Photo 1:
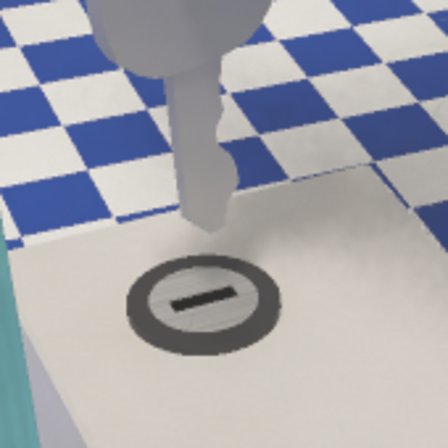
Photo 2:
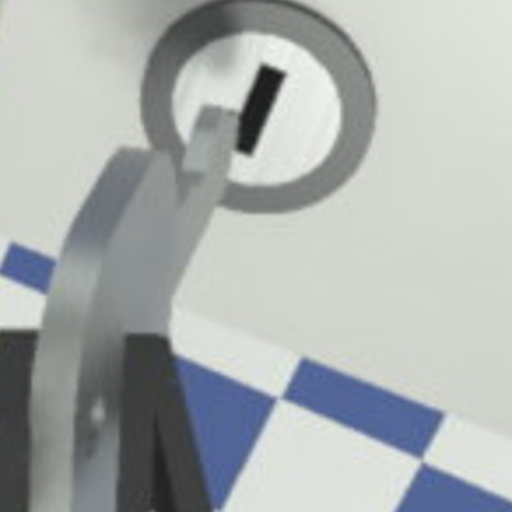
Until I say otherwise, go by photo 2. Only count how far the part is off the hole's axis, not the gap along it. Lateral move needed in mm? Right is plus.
2.1 mm
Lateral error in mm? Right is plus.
-2.1 mm
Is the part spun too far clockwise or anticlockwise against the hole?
anticlockwise
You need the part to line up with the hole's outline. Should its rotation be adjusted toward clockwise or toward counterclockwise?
It should be adjusted toward clockwise.
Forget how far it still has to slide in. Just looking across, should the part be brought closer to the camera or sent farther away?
farther away
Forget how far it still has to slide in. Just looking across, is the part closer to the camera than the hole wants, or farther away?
closer
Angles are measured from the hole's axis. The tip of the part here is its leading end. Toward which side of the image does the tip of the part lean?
Right
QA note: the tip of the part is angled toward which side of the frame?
Right
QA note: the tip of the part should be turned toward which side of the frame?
Left
